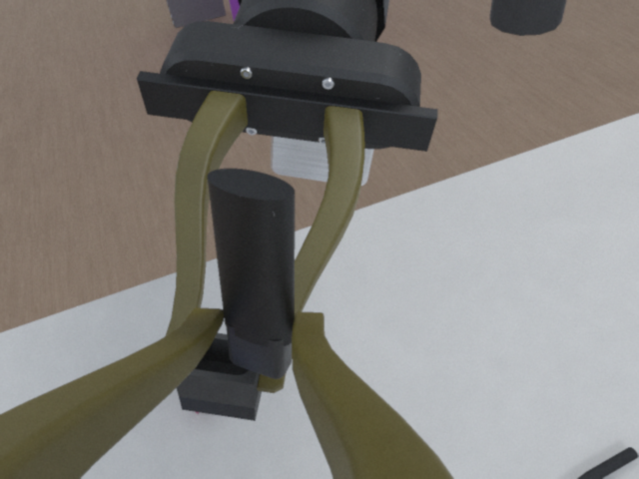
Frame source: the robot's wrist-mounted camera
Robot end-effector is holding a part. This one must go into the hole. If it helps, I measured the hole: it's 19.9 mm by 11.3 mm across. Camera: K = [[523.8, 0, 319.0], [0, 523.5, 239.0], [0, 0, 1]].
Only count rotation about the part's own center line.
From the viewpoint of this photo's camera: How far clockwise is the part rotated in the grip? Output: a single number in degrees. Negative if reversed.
21
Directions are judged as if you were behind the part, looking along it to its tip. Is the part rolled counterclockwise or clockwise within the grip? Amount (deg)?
21° clockwise
